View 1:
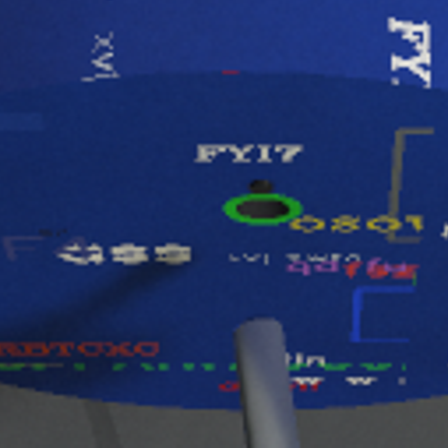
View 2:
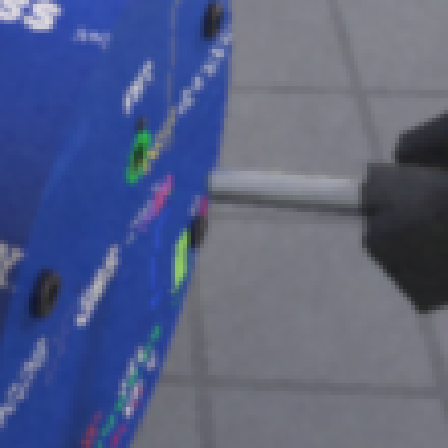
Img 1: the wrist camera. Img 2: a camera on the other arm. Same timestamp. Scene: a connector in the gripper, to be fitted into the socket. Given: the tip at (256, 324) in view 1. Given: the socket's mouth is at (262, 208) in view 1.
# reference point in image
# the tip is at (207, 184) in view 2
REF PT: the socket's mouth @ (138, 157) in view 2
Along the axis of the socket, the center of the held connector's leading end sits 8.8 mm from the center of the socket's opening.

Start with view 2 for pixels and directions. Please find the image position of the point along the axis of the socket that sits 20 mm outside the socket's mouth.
(302, 209)
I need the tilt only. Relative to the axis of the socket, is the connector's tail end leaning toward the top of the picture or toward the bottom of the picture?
Up
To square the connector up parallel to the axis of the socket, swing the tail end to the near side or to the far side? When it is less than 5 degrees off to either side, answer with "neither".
neither
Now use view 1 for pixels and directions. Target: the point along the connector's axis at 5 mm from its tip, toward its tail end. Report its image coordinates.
(265, 388)
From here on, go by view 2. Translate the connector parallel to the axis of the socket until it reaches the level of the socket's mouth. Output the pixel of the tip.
(136, 162)
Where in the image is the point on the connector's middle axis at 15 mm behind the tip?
(339, 197)
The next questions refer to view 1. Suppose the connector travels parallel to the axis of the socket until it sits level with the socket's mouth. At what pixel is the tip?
(258, 210)
